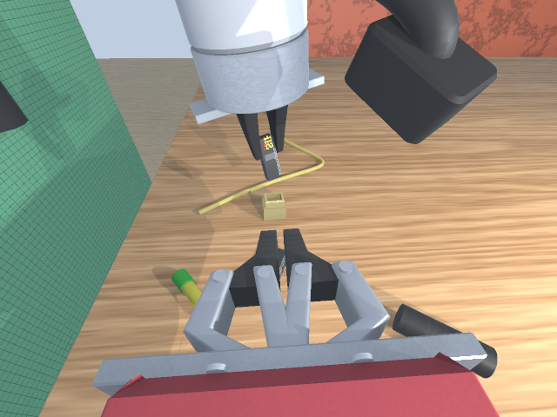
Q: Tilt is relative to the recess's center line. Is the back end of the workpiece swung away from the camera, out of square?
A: Yes

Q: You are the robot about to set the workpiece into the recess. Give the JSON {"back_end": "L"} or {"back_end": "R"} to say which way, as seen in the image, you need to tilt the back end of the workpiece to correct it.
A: {"back_end": "R"}

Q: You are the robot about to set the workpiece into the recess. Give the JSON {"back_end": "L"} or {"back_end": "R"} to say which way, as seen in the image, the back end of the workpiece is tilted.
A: {"back_end": "L"}

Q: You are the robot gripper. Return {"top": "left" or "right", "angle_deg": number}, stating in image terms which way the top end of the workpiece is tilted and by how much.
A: {"top": "left", "angle_deg": 12.8}

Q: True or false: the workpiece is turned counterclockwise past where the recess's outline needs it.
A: True

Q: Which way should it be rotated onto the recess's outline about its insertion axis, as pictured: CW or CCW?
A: CW
